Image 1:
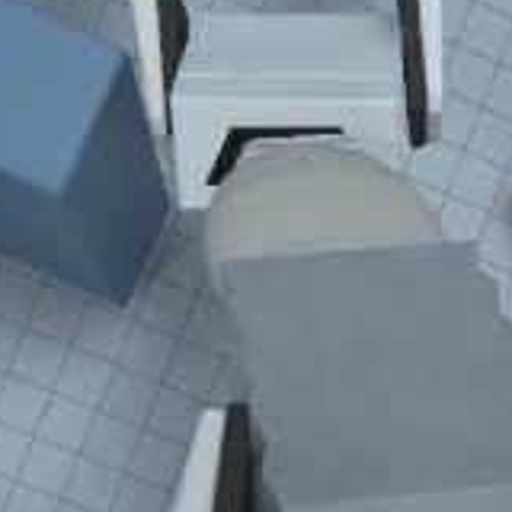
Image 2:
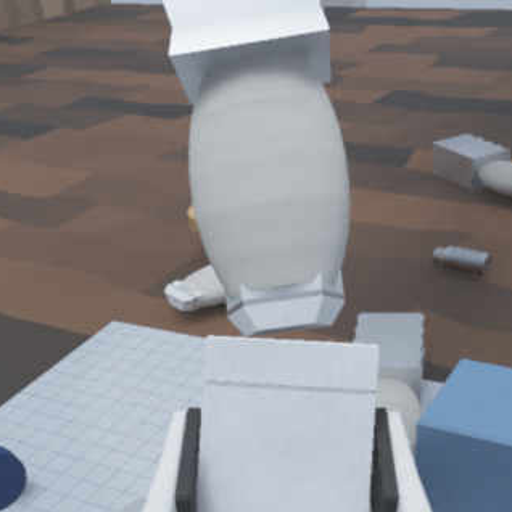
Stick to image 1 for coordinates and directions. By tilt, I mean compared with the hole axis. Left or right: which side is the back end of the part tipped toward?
Right
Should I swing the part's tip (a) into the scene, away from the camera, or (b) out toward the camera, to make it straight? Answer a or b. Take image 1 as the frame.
b
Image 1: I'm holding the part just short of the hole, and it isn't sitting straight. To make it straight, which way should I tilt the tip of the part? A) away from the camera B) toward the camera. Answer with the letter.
B
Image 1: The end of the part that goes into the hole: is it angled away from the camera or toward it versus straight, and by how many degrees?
Away from the camera, 3°
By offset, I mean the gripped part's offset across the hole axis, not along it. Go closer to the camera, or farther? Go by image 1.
Farther.
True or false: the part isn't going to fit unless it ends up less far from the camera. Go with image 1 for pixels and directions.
False
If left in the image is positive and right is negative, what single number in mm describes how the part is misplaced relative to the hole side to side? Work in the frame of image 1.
-1.2 mm
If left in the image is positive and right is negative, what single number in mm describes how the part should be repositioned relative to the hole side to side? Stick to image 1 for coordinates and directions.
+1.2 mm
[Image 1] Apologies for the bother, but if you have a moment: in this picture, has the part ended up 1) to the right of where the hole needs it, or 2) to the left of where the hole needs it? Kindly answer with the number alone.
1
